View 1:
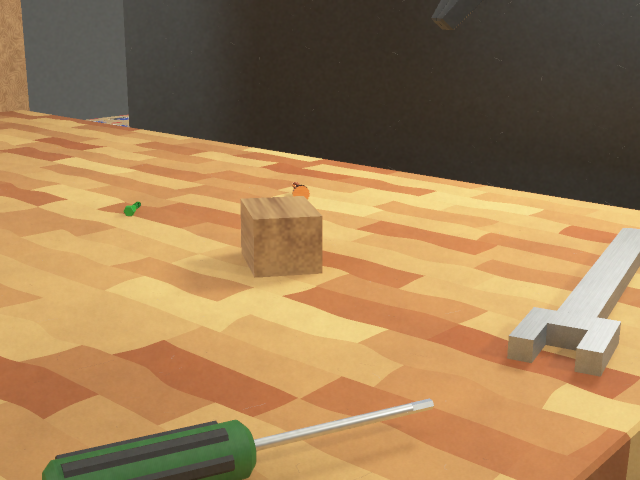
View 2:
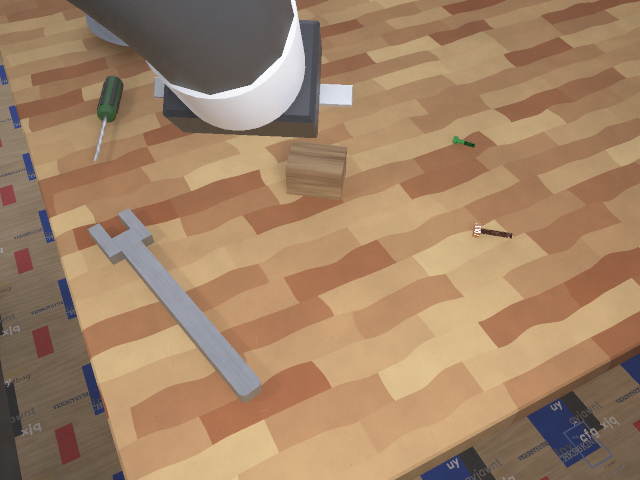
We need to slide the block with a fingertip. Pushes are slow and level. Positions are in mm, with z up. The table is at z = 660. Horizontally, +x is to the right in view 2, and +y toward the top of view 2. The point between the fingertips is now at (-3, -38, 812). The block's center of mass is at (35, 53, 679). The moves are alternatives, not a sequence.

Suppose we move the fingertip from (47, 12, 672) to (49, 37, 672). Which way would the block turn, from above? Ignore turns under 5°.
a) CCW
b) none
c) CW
a

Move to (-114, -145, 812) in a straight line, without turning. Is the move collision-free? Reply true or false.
true

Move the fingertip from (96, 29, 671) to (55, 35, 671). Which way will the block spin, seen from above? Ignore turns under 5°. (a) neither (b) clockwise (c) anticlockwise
b
